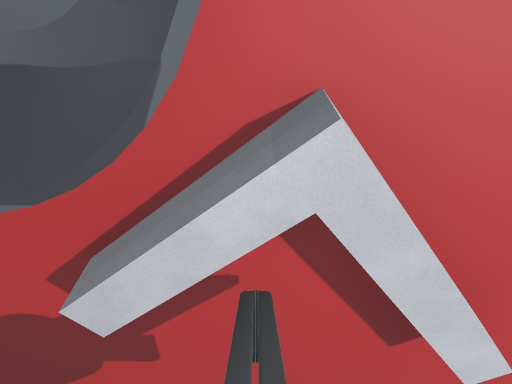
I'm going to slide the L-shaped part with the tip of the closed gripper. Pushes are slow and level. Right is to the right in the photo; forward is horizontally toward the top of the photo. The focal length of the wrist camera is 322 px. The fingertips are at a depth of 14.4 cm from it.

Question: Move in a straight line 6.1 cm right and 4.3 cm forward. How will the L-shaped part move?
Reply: It slides along with almost no turn.

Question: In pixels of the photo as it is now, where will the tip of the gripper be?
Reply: (418, 219)
